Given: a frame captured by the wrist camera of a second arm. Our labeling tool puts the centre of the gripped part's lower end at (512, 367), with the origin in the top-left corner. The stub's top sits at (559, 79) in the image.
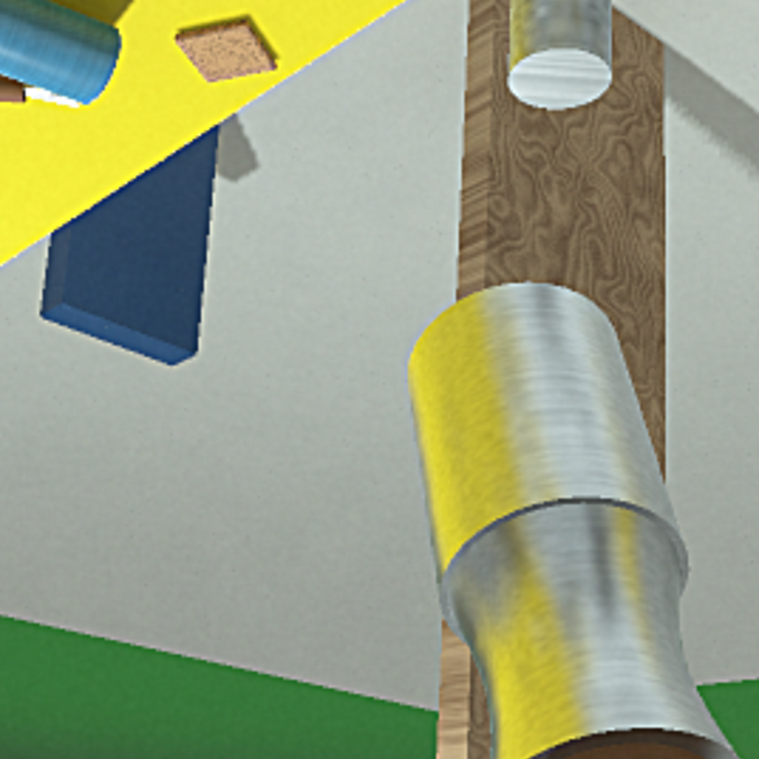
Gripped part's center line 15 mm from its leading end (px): (554, 547)
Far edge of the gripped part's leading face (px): (520, 444)
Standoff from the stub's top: 20.0 mm
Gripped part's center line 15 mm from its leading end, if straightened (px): (505, 611)
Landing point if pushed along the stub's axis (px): (520, 77)
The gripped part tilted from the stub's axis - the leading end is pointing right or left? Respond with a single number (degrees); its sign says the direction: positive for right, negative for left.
-10
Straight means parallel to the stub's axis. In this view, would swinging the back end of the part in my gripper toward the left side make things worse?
No
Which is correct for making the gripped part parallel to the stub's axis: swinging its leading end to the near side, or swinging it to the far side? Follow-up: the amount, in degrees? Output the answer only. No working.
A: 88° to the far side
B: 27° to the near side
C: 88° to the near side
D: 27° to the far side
B
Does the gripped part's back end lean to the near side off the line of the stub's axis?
Yes
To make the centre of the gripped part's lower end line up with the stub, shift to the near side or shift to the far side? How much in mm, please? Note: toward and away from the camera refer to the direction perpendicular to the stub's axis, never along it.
0.4 mm to the far side
